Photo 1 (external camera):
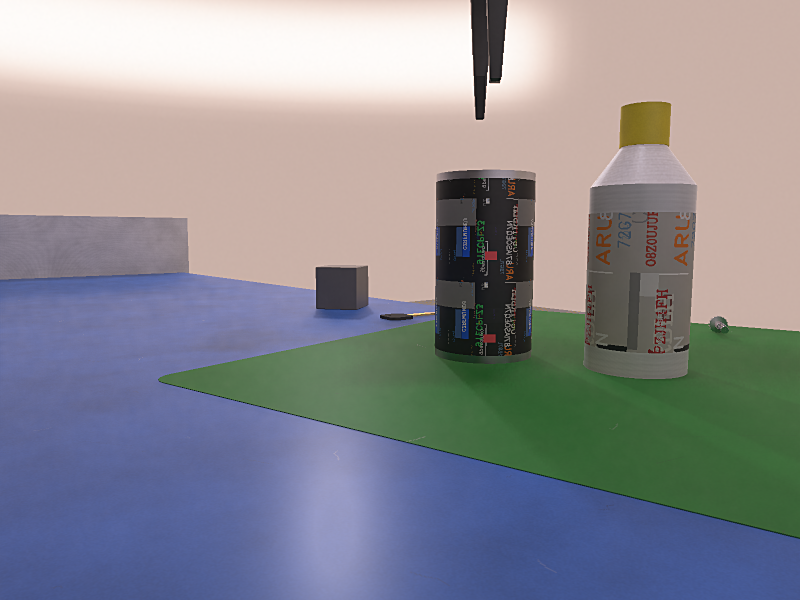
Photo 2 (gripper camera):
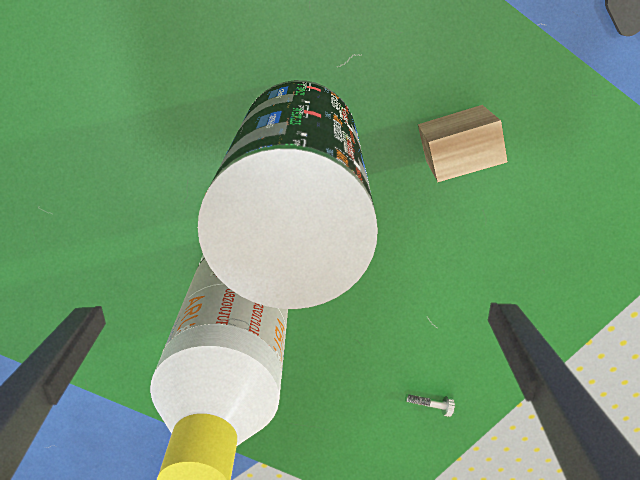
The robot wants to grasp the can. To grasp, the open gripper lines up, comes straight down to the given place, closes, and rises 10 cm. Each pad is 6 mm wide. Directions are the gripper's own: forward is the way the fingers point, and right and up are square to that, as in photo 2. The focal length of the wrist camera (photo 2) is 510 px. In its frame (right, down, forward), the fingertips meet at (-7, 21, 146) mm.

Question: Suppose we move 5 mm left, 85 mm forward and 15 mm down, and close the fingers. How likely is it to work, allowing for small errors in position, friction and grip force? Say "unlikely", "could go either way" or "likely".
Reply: could go either way
